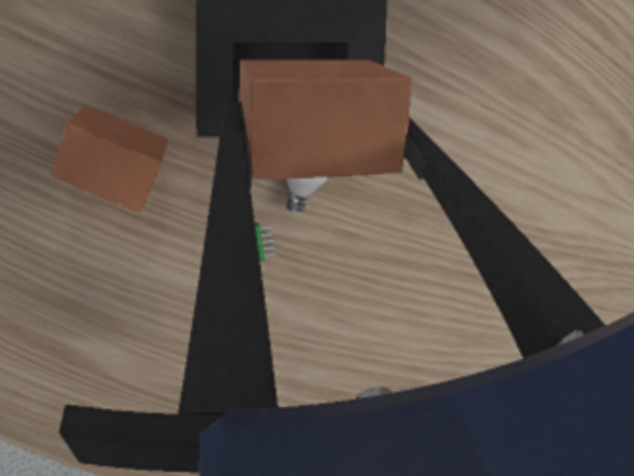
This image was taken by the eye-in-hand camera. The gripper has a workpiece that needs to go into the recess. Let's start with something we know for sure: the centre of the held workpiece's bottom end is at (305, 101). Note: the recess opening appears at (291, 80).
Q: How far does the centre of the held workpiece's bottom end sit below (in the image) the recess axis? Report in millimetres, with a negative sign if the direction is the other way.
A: -0.3
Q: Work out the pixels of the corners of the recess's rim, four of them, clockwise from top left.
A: (233, 41), (348, 42), (344, 116), (232, 118)
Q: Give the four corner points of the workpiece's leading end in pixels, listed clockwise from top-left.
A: (242, 62), (367, 62), (362, 136), (240, 139)
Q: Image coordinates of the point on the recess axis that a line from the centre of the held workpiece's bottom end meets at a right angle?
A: (312, 101)
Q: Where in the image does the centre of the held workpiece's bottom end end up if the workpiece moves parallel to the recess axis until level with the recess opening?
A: (285, 79)
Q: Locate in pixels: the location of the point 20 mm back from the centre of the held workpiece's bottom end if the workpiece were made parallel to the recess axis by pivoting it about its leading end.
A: (317, 114)
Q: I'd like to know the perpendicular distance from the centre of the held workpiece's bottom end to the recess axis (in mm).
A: 3.0
